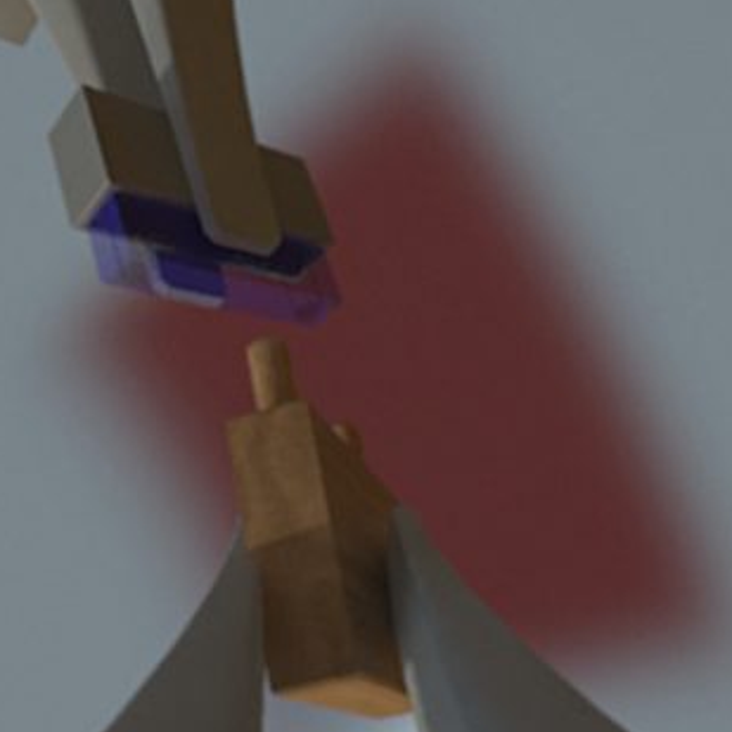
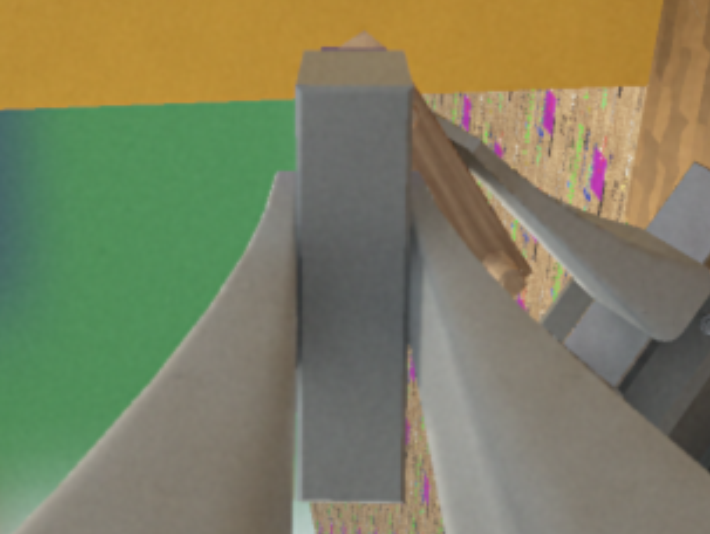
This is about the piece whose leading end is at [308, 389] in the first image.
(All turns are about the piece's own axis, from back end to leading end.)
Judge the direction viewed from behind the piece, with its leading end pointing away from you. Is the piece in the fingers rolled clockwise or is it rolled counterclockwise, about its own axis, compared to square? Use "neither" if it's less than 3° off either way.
counterclockwise

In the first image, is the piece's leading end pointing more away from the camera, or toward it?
away
